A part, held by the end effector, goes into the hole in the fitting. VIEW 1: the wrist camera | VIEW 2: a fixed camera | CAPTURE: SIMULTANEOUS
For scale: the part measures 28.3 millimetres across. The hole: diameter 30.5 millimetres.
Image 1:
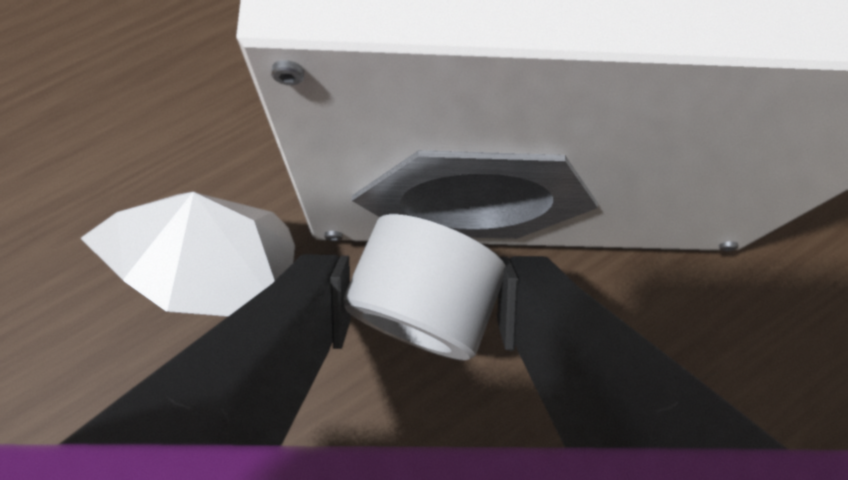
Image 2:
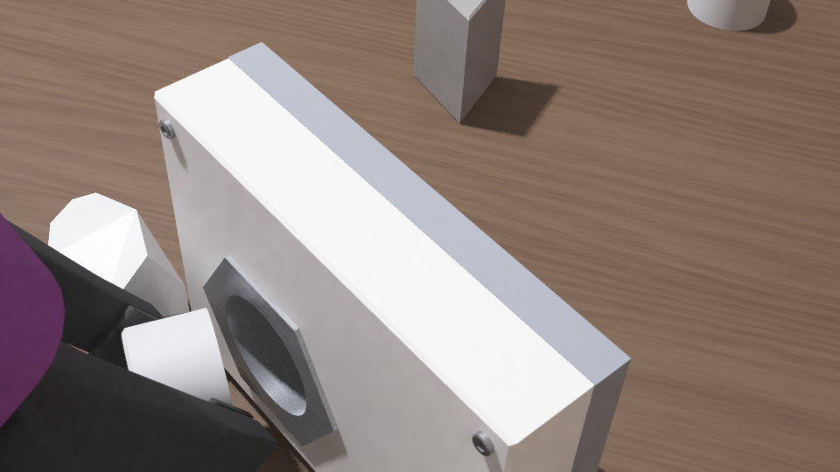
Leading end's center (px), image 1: (441, 248)
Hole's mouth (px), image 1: (475, 204)
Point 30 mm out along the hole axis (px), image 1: (478, 355)
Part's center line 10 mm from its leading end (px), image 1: (423, 292)
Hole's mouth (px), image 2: (265, 355)
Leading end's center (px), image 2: (221, 369)
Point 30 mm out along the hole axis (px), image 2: (144, 429)
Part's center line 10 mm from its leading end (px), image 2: (176, 381)
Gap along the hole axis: 8 mm
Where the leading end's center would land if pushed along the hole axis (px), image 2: (249, 352)
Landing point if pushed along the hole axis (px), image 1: (441, 213)
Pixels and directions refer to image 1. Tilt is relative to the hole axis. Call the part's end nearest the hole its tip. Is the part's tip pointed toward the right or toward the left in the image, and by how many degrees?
Toward the right, 21°
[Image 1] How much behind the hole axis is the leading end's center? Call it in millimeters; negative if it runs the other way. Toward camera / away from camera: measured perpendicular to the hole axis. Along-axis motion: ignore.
5
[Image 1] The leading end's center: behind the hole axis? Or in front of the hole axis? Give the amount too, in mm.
Behind, 5 mm
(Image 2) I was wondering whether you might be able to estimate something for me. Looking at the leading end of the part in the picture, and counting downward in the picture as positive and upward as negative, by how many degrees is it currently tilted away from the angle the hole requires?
+17°
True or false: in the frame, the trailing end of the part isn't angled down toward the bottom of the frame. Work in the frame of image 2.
True
